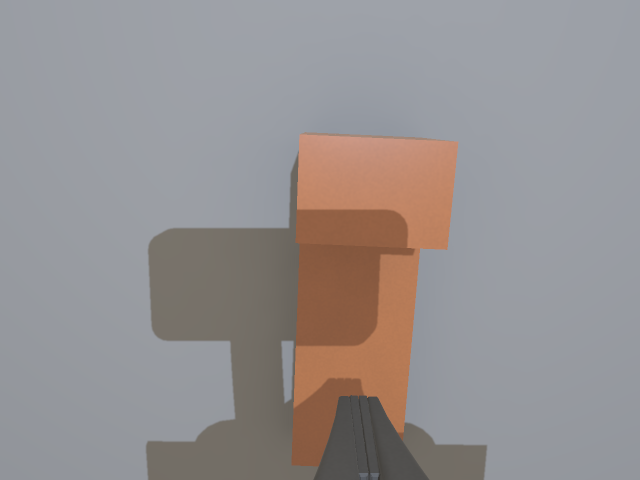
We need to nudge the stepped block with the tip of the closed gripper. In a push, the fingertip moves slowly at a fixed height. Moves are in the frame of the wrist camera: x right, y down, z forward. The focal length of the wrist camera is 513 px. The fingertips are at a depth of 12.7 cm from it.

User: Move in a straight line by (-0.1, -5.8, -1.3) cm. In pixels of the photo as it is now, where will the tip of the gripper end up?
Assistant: (358, 179)

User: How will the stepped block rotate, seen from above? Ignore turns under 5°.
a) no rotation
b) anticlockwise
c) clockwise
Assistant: a

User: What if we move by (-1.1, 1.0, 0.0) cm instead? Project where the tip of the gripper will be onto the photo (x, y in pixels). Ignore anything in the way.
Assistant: (313, 463)
